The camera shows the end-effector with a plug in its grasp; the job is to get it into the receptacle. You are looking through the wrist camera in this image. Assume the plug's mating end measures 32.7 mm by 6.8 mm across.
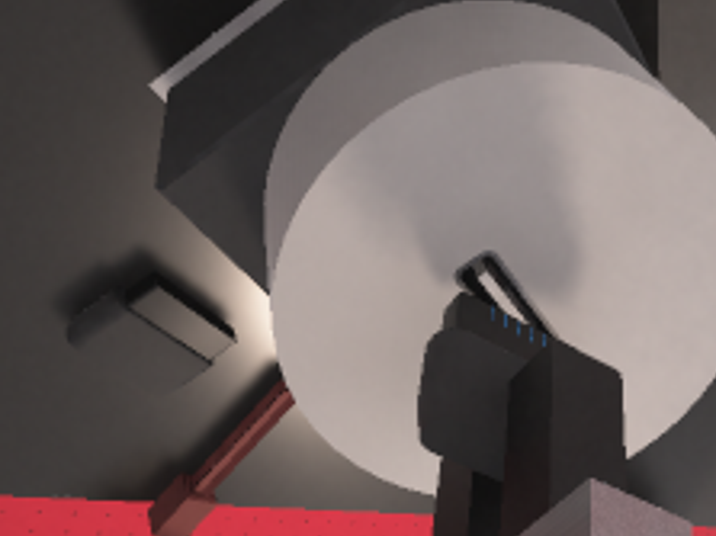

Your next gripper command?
Swing the plug's tail end 19° right and 5° toward the camera, pivoting on its leading end. Roll it 26° clockwise, as seen from its tail end. Then slide it straight in.
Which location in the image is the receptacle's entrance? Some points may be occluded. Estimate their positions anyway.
(521, 324)
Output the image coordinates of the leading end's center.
(528, 339)
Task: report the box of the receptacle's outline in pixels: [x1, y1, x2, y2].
[457, 252, 577, 387]
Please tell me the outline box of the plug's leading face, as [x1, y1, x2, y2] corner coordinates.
[441, 288, 608, 385]
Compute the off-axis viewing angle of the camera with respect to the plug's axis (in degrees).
44°
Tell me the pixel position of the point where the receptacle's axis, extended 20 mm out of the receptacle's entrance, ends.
(548, 385)
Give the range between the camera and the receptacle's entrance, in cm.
17.1 cm
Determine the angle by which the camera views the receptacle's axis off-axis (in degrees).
35°
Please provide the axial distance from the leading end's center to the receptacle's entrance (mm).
5.4 mm
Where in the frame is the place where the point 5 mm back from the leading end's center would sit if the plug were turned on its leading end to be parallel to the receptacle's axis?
(534, 354)
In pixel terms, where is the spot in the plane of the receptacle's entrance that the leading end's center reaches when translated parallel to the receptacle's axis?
(521, 324)
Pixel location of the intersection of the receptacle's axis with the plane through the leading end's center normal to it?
(528, 339)
